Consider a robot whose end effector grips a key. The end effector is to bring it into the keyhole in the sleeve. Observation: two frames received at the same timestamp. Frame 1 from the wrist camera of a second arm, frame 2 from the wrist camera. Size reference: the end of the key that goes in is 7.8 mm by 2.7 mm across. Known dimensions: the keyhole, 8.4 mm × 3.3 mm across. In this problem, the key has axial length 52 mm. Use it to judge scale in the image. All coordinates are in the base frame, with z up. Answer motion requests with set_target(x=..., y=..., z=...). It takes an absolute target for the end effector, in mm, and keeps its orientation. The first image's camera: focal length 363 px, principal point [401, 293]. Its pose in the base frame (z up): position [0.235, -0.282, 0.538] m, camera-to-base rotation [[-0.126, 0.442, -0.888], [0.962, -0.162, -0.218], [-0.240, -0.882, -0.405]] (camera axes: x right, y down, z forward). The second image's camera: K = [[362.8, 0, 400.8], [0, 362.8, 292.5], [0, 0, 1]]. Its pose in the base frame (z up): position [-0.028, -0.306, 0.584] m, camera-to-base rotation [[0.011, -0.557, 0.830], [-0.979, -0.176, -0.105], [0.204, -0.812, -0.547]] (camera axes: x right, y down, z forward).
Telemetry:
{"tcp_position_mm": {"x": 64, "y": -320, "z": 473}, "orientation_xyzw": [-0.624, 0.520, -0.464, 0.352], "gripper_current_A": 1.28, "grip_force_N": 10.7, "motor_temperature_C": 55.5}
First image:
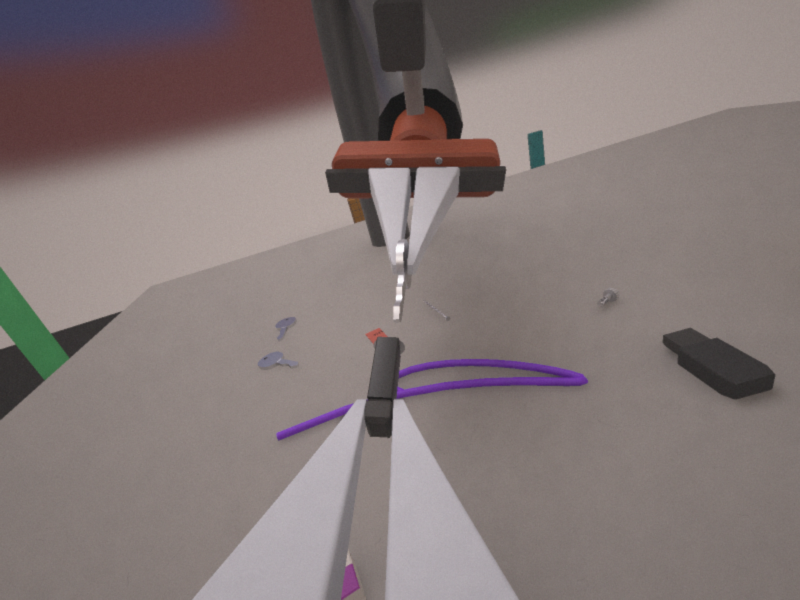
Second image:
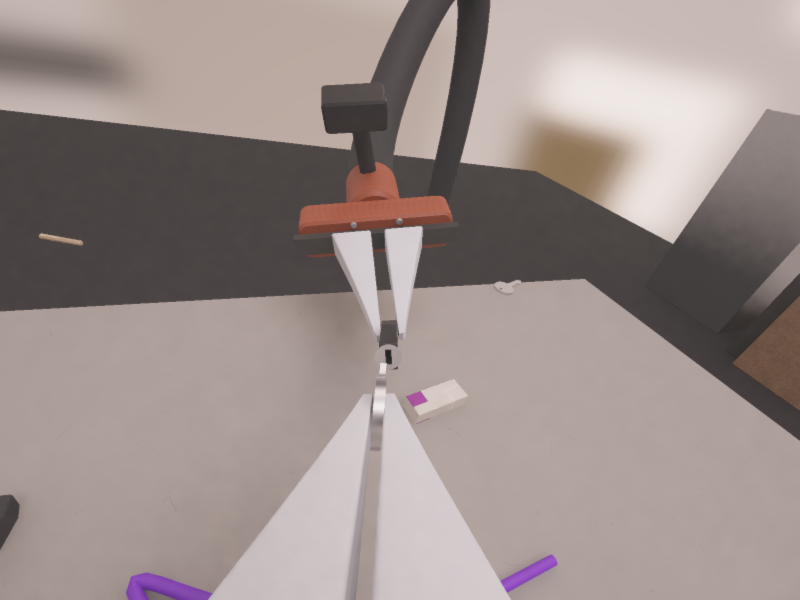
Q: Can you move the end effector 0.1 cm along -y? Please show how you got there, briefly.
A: Now at {"x": 64, "y": -320, "z": 473}
Move by {"x": 0, "y": -1, "z": 0}
x: 64 + 0 = 64
y: -320 - 1 = -321
z: 473 + 0 = 473
So: set_target(x=64, y=-321, z=473)
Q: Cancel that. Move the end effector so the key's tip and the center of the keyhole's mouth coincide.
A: set_target(x=76, y=-323, z=467)
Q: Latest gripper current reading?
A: 1.28 A
